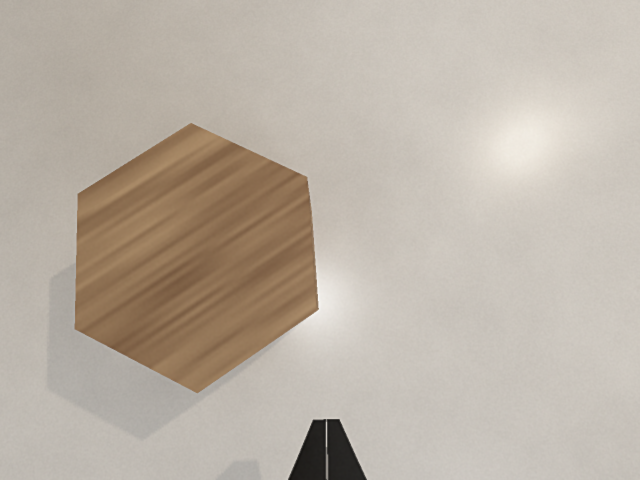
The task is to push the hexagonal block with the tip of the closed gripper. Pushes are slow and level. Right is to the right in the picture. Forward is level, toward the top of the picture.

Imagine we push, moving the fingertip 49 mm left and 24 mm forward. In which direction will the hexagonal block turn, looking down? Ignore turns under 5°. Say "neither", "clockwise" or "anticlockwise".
clockwise

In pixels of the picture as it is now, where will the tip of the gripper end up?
(118, 334)

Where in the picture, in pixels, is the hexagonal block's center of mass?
(214, 259)

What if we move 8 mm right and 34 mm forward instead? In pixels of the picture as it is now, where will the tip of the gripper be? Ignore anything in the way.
(360, 292)

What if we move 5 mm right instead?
(347, 446)
